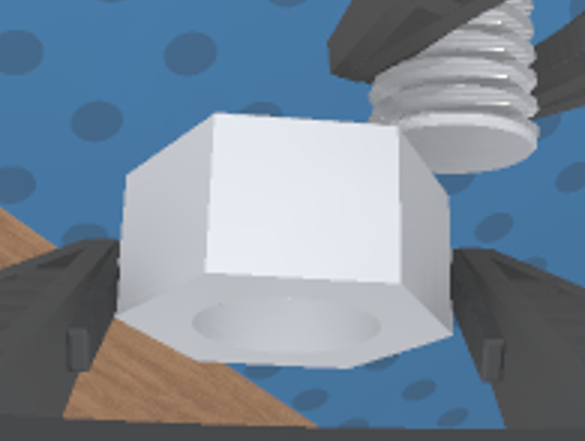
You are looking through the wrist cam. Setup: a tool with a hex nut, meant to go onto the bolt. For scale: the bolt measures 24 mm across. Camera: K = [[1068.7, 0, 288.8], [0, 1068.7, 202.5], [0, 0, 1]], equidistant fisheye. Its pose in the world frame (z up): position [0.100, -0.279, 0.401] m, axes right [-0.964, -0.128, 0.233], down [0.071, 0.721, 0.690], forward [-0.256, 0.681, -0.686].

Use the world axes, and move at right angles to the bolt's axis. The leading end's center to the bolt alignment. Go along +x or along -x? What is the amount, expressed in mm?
21.0 mm -x
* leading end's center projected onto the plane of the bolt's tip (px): (291, 149)
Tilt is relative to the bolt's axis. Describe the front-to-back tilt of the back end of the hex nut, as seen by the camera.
Leaning toward the camera
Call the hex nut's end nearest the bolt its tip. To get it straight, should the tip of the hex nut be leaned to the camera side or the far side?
Lean it 8° to the camera side.
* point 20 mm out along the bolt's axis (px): (454, 294)
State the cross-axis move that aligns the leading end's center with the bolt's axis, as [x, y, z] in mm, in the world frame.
[-21.0, -3.8, 6.5]
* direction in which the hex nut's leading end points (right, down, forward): [0.02, -0.92, 0.40]
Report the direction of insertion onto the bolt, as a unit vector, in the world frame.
[-0.17, -0.52, -0.84]
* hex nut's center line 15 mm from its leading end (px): (287, 288)
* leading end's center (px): (289, 183)
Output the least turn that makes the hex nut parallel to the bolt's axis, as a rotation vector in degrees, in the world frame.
[-8, -1, 2]
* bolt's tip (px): (453, 150)
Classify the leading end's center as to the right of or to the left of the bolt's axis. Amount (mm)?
22.3 mm left
